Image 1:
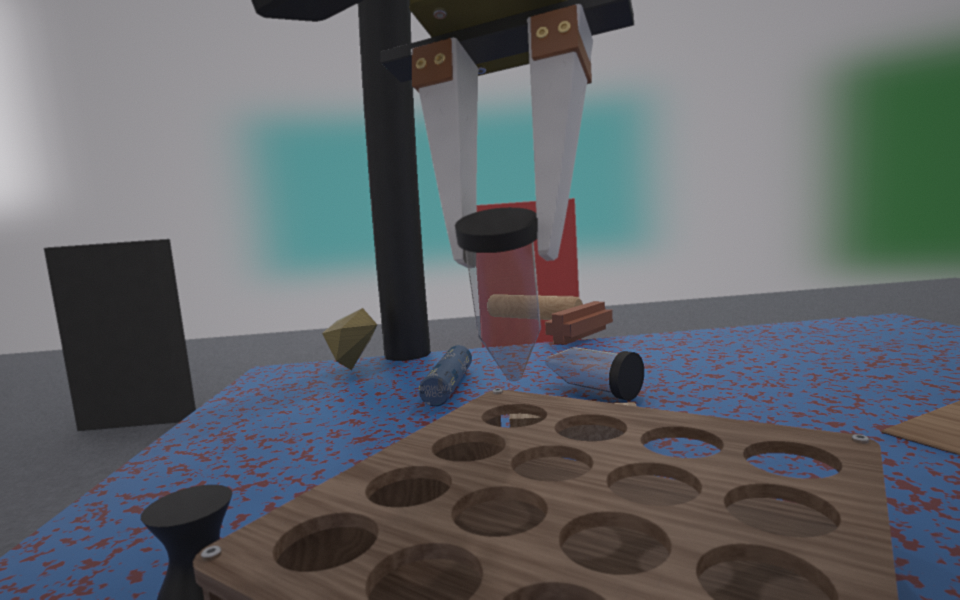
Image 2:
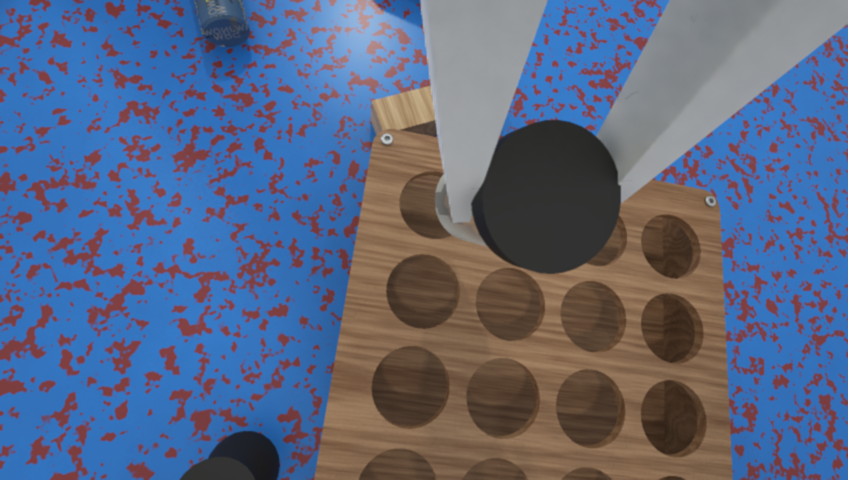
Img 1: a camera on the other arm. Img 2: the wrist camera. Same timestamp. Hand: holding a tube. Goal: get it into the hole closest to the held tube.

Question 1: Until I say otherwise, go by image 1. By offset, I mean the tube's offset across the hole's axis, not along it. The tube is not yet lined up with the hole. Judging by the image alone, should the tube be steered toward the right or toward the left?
Toward the left

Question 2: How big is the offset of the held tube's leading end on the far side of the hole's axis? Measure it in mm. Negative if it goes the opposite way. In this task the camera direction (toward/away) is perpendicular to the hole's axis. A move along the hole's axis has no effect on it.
-5

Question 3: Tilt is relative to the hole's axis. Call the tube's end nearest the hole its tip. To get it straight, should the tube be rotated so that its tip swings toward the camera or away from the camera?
Toward the camera

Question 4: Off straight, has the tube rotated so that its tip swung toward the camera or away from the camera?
Away from the camera

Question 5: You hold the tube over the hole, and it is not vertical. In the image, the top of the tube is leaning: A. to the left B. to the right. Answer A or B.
A

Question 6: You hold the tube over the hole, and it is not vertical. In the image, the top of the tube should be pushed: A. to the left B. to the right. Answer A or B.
B
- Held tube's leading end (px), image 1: (514, 377)
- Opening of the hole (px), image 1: (514, 415)
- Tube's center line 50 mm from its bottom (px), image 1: (501, 266)
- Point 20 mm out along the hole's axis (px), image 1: (511, 369)
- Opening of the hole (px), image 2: (434, 204)
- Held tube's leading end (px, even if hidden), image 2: (452, 201)
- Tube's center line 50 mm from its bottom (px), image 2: (514, 199)
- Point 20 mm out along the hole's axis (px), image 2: (444, 187)
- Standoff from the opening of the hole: 18 mm
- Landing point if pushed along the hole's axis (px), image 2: (442, 215)
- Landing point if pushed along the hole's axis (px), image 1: (517, 419)

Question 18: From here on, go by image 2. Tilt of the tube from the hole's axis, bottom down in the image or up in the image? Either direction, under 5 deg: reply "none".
Up

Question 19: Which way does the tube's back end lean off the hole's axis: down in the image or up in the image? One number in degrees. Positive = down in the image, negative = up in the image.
+17
